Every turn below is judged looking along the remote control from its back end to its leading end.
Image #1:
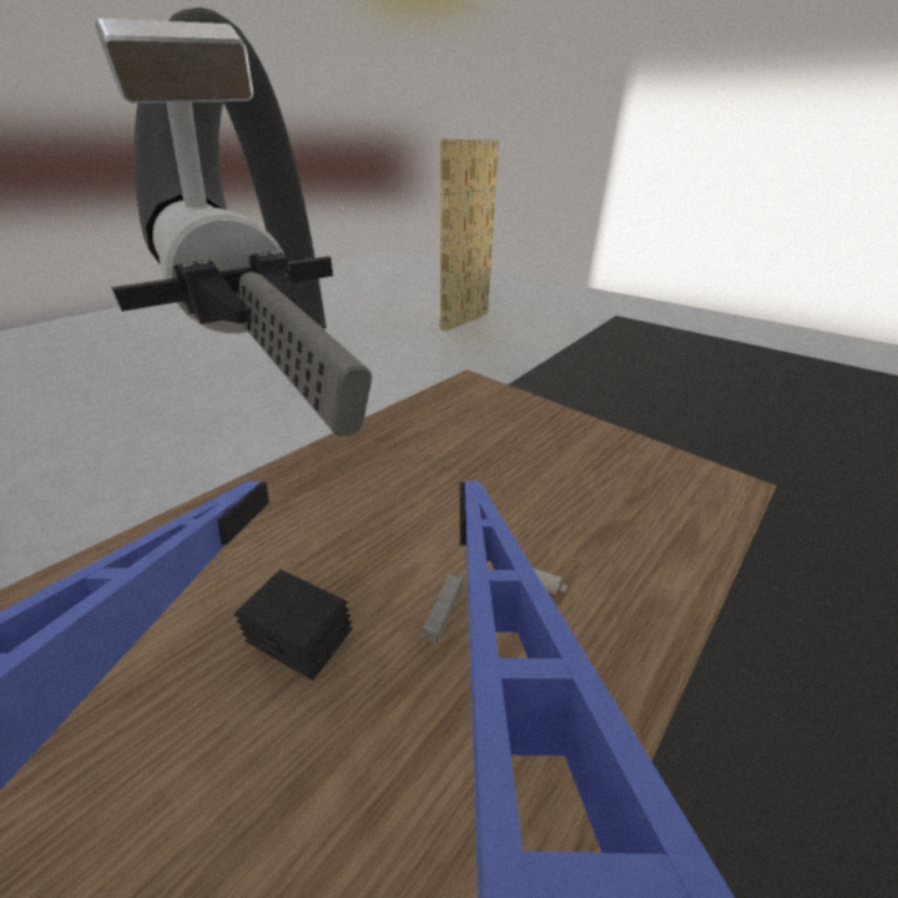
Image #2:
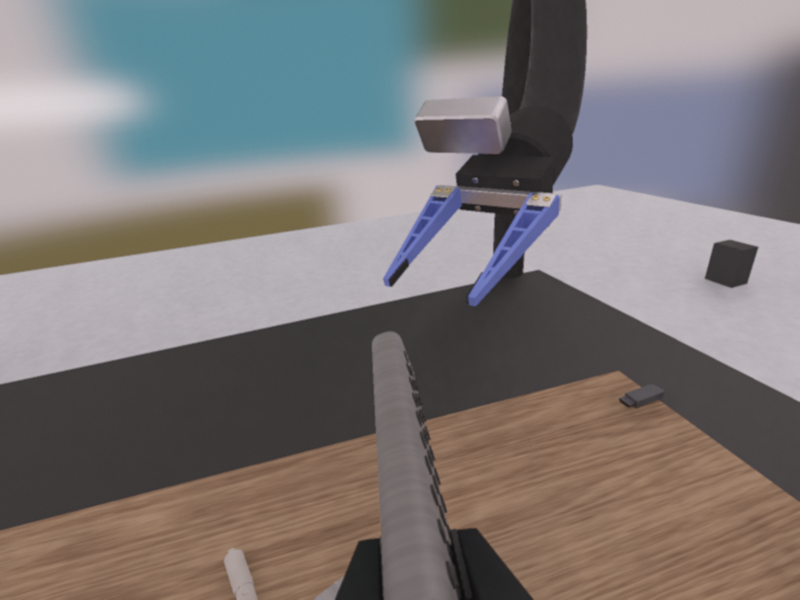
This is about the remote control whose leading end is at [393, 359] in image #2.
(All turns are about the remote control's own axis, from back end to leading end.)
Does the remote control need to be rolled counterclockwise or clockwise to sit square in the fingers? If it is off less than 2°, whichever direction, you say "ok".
Clockwise

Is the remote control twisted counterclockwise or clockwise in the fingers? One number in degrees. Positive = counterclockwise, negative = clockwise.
16
